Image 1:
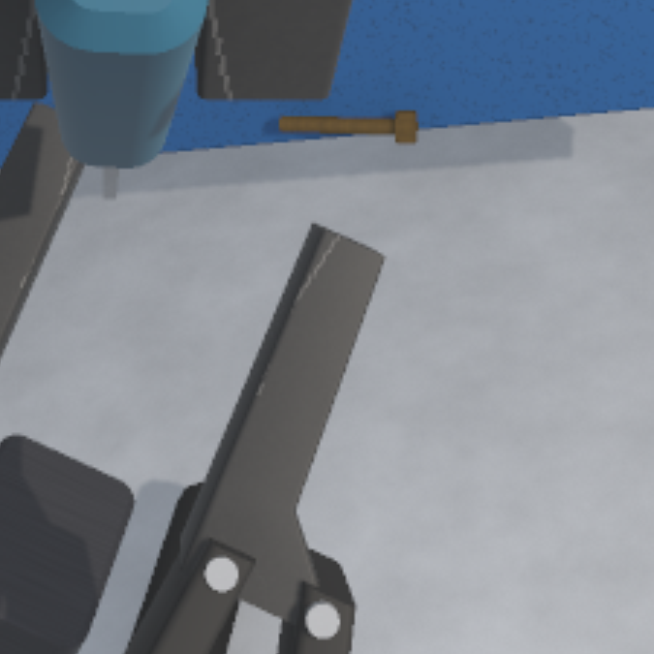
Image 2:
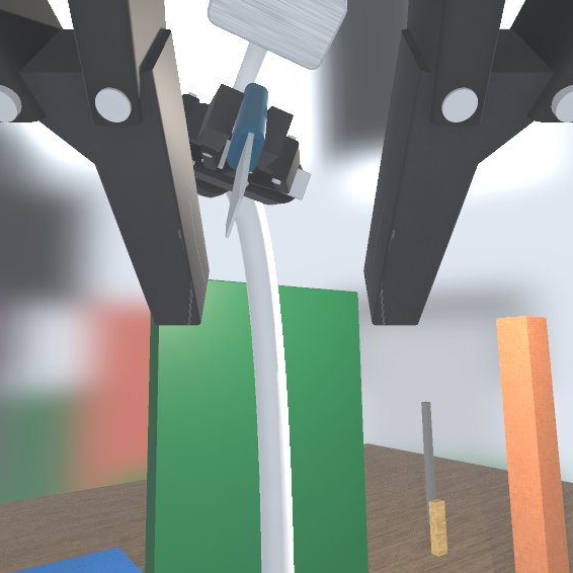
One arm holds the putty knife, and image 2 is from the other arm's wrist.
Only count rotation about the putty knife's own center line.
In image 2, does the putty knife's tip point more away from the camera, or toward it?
Toward

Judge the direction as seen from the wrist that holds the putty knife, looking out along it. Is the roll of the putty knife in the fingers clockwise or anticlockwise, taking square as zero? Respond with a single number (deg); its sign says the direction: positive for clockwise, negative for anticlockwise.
3

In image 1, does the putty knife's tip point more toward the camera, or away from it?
Away

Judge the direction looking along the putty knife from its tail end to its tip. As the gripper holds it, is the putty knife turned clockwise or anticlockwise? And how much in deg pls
3° clockwise
